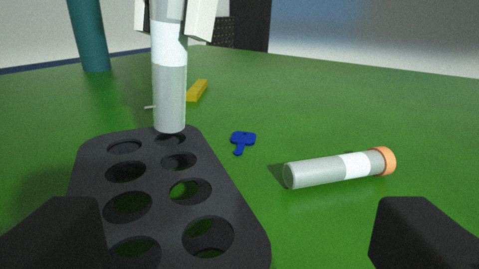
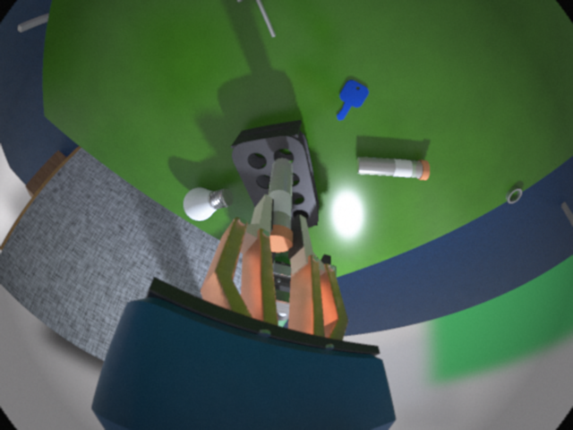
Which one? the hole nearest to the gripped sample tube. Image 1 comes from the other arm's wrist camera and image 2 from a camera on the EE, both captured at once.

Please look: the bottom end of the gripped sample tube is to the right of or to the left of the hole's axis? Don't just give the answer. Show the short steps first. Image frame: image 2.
Tip at (282, 165), hole at (283, 157)
Gap along the axis ≈ 10.1 mm
Pushed straight in, it lands at (284, 159)
Its miss has a component of 1.3 px to the right
Scale that way ≈ 1.01 px/mm
Offset = 1.3 / 1.01 = 1.3 mm
So: right

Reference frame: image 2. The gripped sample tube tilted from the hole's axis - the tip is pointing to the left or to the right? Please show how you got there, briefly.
Tip at (282, 165)
50 mm back along its center line: (279, 205)
If it were straight, that would be at (272, 202)
The difference has a component of 7.2 px to the right
At about 1.25 px/mm, that's 7.2 / 1.25 = 5.8 mm
Its back end leans asin(5.8 / 50) = 7° that way, so its tip points to the left
So: left

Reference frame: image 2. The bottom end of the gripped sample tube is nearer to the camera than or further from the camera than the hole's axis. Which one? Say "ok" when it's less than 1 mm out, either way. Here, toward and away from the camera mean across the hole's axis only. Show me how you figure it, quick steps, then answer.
Image 2: tip at (282, 165), hole at (283, 157)
Image 1: tip at (169, 126), hole at (170, 138)
Let g be the gap along the axis, d the offset away from image 2's camera, and s the offset to the right in image 2
s ≈ 1.3 mm
In image 2 it looks 7.8 mm out along the axis: 0.57 g + 0.82 d = 7.8
In image 1 it looks 7.7 mm out along the axis: 0.88 g - 0.44 d - 0.16 s = 7.7
Solving: g = 10.2 mm, d = 2.4 mm
So: further
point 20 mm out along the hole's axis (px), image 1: (167, 111)
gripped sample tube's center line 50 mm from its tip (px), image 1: (169, 47)
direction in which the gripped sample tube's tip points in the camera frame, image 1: [-0.14, 0.85, 0.50]
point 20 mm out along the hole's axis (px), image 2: (280, 169)
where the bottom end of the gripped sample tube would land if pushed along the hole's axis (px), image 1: (171, 140)
